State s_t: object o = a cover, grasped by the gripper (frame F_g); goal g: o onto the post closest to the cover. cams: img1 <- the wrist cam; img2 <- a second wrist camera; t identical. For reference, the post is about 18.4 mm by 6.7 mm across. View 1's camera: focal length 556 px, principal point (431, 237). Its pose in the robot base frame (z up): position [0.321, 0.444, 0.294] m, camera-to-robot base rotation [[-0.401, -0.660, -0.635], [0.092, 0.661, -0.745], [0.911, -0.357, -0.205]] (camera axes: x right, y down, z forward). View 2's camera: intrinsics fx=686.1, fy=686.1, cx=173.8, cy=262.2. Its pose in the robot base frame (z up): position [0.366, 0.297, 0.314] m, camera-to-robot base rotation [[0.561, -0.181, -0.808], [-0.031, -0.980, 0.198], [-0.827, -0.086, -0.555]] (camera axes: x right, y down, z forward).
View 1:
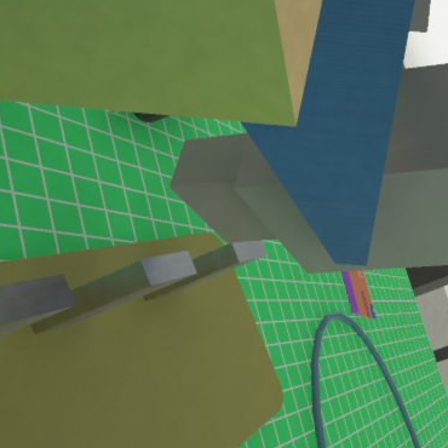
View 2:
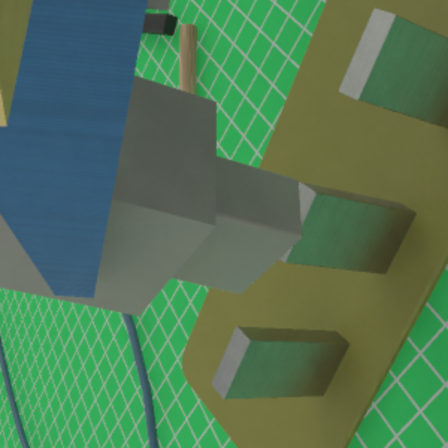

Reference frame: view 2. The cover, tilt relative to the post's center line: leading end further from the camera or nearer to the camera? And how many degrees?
Nearer, 16.1°
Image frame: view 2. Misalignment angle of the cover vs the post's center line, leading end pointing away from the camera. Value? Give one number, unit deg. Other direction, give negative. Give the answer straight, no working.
-16.1
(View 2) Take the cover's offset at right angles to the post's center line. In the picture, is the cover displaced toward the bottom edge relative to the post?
Yes
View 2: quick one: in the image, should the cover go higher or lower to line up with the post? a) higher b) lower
a
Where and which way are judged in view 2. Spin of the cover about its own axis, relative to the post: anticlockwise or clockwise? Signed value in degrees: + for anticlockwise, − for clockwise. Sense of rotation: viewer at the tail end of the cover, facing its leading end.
-35.5
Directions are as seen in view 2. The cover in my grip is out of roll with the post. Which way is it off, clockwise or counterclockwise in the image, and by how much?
Clockwise, by 35.5°.
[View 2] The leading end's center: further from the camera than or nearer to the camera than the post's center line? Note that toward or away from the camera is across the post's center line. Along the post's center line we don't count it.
Nearer
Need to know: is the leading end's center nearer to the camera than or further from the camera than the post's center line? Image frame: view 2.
Nearer
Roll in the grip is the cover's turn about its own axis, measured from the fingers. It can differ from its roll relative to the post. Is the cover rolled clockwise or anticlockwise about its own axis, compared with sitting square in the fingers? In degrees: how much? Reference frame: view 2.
0.0°
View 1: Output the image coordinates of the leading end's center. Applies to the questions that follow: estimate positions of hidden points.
(206, 194)
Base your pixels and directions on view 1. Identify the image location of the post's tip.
(170, 266)
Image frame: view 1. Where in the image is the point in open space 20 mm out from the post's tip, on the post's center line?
(236, 238)
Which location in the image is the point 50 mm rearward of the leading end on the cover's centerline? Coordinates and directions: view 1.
(403, 175)
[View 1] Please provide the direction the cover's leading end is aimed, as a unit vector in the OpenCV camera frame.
[-0.98, 0.07, 0.19]
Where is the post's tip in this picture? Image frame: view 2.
(292, 222)
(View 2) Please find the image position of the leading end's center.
(268, 239)
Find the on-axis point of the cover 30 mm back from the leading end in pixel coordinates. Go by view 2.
(131, 204)
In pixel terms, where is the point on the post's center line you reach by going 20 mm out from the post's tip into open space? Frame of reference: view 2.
(225, 211)
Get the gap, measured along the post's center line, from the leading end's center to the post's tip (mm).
17 mm
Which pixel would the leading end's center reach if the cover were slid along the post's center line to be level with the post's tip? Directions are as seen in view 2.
(326, 247)
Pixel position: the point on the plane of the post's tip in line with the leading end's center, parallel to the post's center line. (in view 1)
(150, 219)
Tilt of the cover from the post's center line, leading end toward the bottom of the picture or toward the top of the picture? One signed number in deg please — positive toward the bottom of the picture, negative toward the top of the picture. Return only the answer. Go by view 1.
-16.8
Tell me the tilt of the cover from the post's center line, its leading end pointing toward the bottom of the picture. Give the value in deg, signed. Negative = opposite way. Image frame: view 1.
-16.8
